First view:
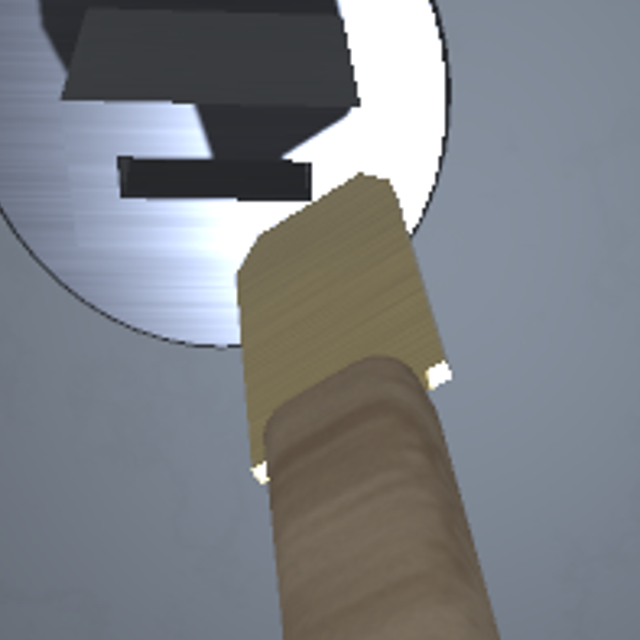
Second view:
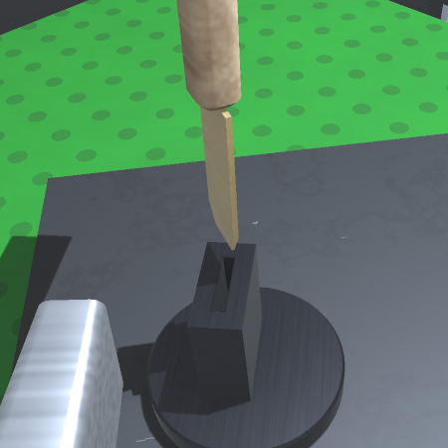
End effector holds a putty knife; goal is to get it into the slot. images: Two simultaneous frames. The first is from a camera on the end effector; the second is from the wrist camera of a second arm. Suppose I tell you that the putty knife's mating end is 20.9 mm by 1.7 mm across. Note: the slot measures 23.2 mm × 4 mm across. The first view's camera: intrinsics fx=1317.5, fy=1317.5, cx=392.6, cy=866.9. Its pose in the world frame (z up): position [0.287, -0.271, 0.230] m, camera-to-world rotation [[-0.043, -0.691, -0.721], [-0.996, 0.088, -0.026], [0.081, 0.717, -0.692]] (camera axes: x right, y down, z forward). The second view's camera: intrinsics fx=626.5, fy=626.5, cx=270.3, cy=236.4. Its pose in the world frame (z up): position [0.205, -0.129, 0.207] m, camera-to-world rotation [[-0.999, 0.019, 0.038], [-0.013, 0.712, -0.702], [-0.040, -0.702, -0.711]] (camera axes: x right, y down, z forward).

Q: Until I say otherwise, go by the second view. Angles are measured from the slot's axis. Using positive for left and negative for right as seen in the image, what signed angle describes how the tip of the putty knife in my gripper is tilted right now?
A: 2°
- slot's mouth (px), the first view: [215, 179]
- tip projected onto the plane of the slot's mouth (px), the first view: [306, 177]
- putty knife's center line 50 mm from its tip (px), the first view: [349, 419]
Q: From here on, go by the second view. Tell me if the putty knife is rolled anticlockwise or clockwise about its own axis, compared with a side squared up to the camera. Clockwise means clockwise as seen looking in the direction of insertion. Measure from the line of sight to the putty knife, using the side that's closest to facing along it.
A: anticlockwise
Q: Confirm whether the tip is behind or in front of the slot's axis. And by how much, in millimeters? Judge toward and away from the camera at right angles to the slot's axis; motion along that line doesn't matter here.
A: behind, 11.1 mm
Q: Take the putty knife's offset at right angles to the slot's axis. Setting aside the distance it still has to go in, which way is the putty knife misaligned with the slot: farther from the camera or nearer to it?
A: Farther
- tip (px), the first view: [309, 207]
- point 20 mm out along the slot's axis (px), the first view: [213, 241]
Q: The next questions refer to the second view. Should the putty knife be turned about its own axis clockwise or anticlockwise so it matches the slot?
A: clockwise
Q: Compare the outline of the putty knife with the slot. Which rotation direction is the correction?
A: Clockwise
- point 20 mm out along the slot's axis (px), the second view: [217, 239]
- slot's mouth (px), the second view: [223, 282]
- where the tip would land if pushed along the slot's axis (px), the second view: [227, 257]
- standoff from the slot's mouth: 10.0 mm
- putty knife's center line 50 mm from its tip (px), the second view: [214, 101]
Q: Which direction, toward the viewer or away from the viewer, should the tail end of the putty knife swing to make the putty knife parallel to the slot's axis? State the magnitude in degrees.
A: toward, 2 degrees
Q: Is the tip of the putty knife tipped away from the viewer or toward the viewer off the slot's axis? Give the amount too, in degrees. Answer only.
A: toward, 2 degrees
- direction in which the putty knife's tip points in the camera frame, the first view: [-0.12, -0.74, 0.67]
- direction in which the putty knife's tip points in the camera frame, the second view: [0.01, 0.73, 0.69]
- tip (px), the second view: [224, 236]
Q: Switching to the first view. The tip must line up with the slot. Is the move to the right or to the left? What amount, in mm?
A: left, 11.4 mm
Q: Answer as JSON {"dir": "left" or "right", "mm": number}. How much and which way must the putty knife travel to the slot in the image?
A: {"dir": "left", "mm": 11.4}
